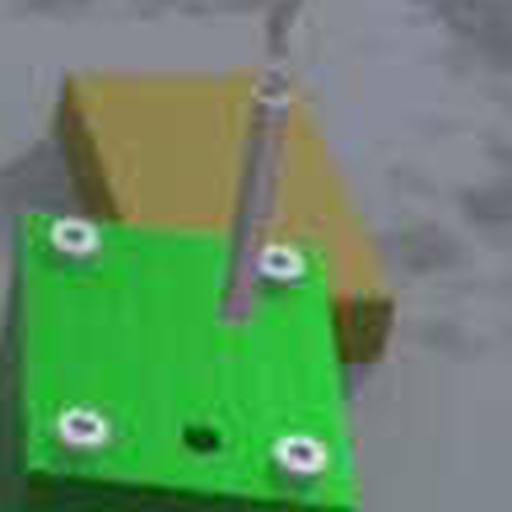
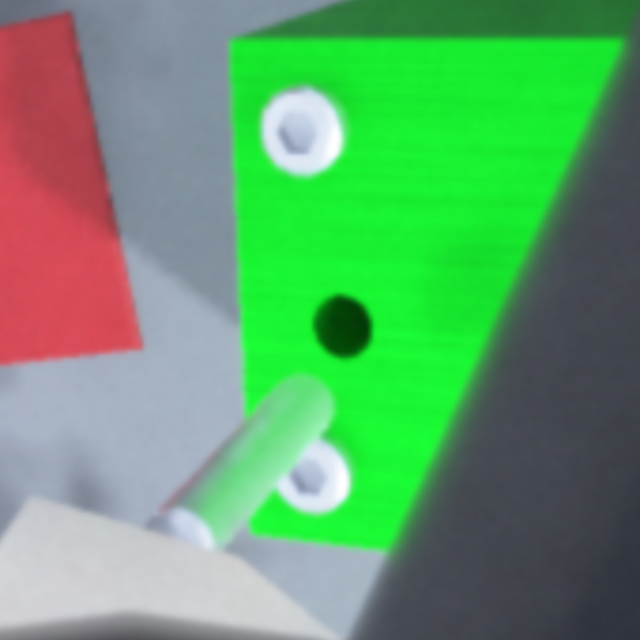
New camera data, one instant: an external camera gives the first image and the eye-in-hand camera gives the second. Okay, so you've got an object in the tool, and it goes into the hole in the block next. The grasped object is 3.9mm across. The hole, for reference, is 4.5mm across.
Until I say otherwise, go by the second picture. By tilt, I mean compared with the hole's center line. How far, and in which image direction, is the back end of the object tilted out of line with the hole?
10° to the right
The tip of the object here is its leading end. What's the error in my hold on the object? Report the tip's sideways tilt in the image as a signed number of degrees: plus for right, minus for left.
-10°
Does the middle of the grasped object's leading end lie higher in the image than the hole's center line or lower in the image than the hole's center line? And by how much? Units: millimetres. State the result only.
Lower, 0.8 mm
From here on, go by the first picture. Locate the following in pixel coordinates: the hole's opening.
(201, 439)
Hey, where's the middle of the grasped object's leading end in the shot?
(232, 318)
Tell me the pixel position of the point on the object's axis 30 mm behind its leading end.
(280, 57)
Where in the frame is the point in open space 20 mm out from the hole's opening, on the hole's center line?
(236, 290)
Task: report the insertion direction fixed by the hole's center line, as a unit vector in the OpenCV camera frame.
[-0.15, 0.88, 0.45]
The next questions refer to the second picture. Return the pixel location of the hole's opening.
(342, 327)
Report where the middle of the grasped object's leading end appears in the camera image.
(304, 403)
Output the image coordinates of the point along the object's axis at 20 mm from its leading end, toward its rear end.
(209, 509)
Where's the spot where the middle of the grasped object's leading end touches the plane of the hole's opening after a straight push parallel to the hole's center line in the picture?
(389, 345)
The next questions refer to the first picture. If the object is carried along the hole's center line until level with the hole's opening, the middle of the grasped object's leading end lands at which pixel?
(209, 419)
